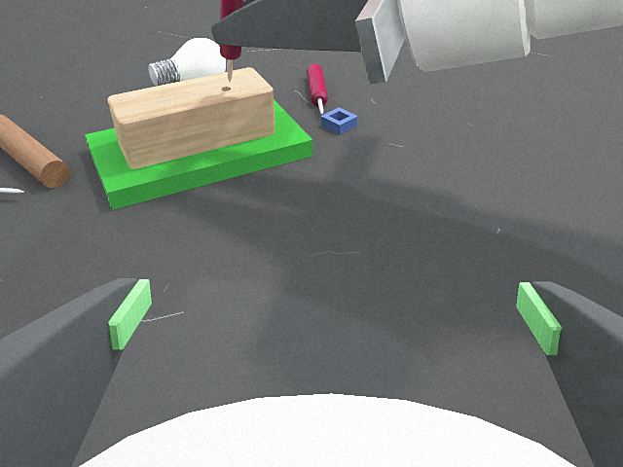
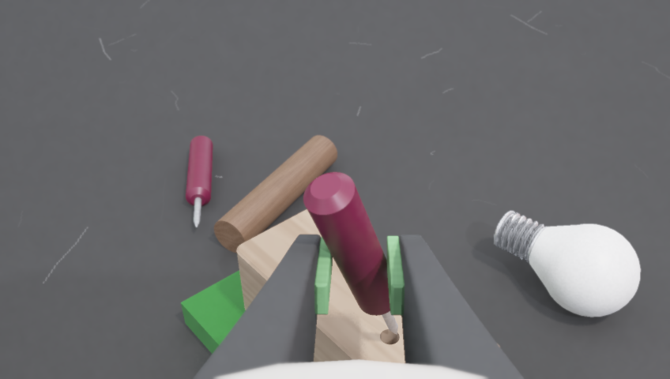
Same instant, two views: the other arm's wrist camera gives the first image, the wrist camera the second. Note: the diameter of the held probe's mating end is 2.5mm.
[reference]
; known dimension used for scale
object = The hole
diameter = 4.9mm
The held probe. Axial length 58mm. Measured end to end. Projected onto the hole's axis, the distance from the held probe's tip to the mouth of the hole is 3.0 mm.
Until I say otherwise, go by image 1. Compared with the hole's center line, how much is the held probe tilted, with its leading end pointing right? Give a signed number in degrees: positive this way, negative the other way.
-5

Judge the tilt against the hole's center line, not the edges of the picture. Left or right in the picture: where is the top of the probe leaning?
Right

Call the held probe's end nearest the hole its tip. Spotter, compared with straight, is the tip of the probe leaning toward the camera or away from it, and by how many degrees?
Away from the camera, 20°

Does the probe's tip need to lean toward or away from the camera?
It needs to lean toward the camera.

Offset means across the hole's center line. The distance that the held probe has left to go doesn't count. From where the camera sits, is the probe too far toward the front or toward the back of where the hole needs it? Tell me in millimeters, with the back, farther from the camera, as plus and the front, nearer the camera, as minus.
+0.7 mm
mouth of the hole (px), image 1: x=225, y=88
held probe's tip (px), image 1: x=229, y=82
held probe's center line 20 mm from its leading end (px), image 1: x=230, y=50
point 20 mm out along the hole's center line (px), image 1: x=221, y=49
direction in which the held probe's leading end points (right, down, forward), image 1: [-0.14, 0.52, 0.84]
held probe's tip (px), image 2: x=396, y=333
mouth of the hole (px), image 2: x=389, y=336
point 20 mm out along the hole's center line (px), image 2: x=392, y=279
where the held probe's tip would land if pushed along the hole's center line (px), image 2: x=396, y=342
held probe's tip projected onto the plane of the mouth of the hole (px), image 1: x=230, y=88

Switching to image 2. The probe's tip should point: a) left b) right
a

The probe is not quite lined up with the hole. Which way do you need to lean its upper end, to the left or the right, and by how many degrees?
To the right, 14°
